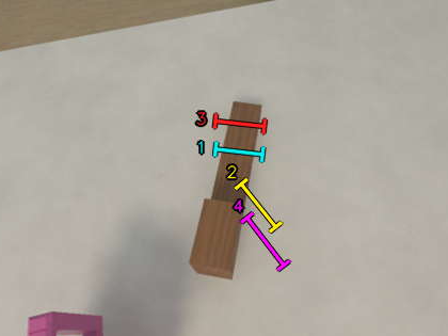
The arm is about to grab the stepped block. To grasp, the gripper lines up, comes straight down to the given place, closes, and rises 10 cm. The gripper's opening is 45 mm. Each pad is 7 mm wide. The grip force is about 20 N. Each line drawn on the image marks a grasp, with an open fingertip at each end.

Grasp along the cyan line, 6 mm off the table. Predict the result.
It's held firmly, and lifts cleanly.
